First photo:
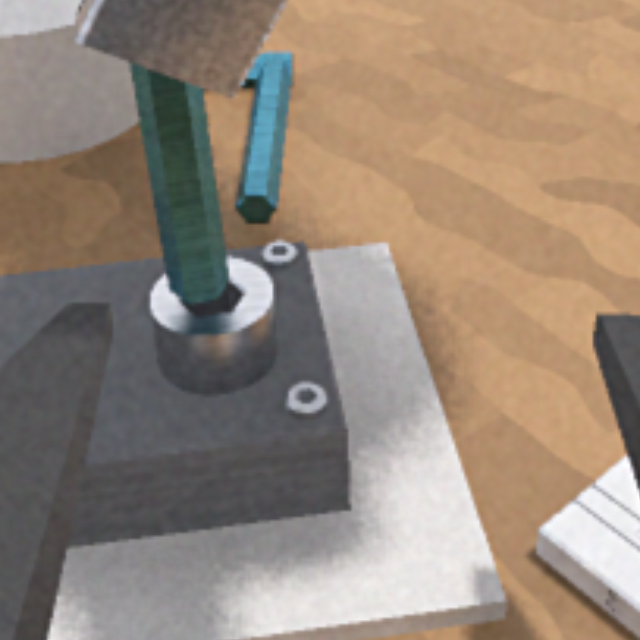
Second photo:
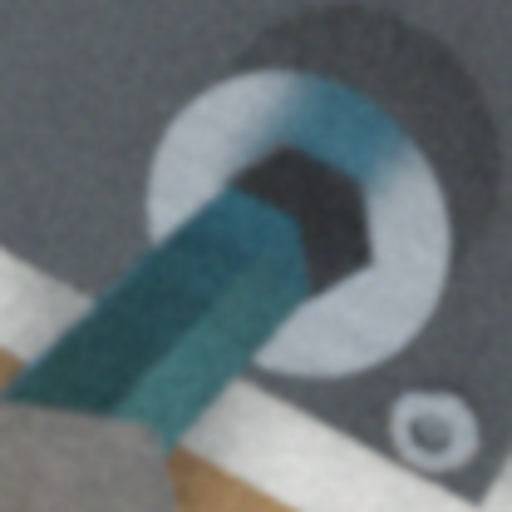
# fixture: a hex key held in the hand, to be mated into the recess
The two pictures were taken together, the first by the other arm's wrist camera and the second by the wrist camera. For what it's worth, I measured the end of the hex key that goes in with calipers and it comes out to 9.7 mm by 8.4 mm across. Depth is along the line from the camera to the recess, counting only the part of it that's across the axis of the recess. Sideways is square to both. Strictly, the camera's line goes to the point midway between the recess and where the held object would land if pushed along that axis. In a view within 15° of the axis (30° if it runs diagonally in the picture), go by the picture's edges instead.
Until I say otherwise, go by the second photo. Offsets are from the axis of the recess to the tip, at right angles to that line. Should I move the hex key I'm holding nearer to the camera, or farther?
I should move it nearer.
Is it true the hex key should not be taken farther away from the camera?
Yes
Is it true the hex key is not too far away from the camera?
No
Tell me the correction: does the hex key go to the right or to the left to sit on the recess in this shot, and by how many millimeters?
To the right, 1 millimeter
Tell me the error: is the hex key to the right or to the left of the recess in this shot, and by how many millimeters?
To the left, 1 millimeter
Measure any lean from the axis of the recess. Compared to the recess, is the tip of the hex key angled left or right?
Right.
